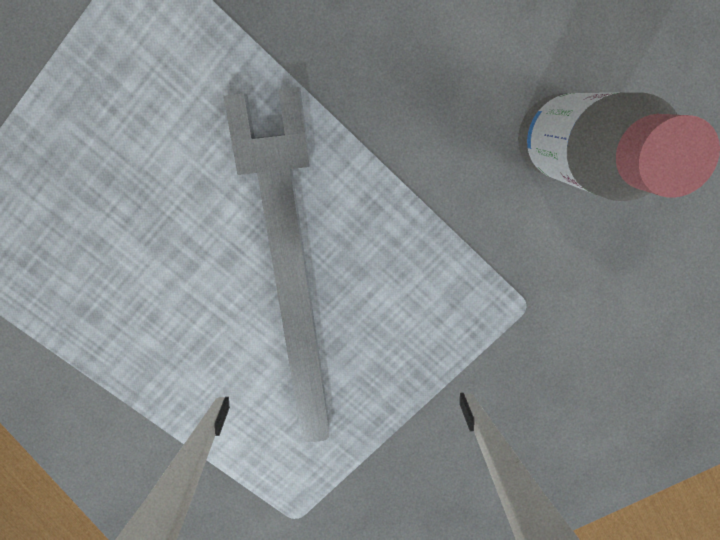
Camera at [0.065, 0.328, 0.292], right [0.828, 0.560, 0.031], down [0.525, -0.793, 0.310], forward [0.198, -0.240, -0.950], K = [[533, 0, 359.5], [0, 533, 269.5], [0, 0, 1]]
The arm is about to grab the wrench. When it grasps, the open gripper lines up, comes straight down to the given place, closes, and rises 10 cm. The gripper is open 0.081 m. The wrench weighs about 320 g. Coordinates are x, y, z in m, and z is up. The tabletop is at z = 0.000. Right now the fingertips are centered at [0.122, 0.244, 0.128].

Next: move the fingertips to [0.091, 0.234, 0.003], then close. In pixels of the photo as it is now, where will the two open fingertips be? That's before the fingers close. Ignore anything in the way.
[217, 267] and [360, 266]

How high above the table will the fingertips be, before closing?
0.003 m

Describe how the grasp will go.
It's held firmly, and lifts cleanly.

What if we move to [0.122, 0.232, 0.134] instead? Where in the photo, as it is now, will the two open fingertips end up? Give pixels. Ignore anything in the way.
[209, 435] and [444, 431]

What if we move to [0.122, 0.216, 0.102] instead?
[208, 416] and [406, 413]

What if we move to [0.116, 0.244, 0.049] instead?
[250, 307] and [415, 305]

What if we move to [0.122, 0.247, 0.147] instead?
[222, 426] and [478, 422]
